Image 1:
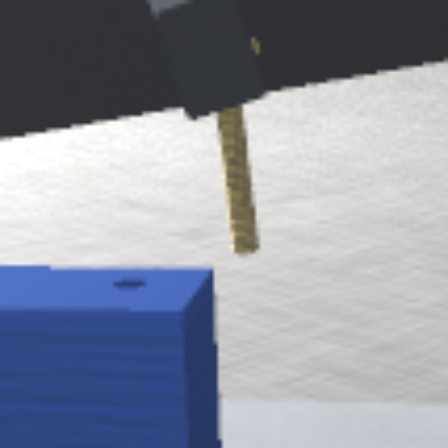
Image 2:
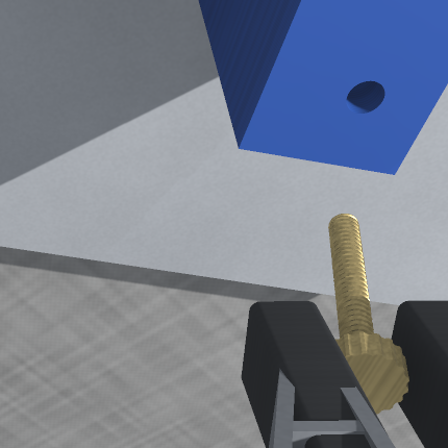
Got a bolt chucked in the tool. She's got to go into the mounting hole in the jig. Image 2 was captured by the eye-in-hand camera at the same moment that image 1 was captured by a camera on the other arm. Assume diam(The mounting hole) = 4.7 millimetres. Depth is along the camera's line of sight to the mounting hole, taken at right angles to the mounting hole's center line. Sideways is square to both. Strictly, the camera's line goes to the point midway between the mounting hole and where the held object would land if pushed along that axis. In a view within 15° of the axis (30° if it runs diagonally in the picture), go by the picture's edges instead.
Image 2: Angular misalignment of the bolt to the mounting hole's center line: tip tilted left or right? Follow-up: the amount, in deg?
7° right

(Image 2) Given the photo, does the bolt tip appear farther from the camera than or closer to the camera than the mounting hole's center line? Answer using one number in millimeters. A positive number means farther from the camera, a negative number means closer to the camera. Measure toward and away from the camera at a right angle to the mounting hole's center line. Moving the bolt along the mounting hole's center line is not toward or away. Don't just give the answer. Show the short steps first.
Image 2: tip at [343, 224], mounting hole at [365, 97]
Image 1: tip at [246, 249], mounting hole at [130, 284]
Let g be the gap along the axis, d the offset away from image 2's camera, and s the offset to the right in image 2
s ≈ -8.4 mm
In image 2 it looks 14.1 mm out along the axis: 0.6 g + 0.8 d + 0.04 s = 14.1
In image 1 it looks 4.1 mm out along the axis: 0.96 g + 0.12 d + 0.24 s = 4.1
Solving: g = 4.5 mm, d = 14.6 mm
=> 14.6

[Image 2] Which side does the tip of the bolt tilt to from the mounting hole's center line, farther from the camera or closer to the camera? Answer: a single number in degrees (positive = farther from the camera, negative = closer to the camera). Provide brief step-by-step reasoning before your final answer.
If it were straight, the bolt would be seen about 43° from end-on
It's seen about 35° from end-on
Its tail end leans 43 - 35 = 8° closer to the camera, so its tip points farther from the camera
=> 8
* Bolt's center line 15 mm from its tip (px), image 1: [234, 154]
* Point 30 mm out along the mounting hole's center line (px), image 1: [118, 80]
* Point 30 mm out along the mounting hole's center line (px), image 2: [439, 254]
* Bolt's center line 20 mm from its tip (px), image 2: [354, 319]
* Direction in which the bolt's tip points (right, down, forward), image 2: [0.19, -0.64, 0.75]
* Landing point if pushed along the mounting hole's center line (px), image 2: [335, 203]
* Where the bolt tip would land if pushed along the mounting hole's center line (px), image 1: [247, 279]

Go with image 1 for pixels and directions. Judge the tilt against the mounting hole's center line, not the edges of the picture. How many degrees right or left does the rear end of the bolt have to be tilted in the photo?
5° right.

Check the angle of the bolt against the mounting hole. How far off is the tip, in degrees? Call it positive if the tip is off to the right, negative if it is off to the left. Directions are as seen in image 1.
+5°
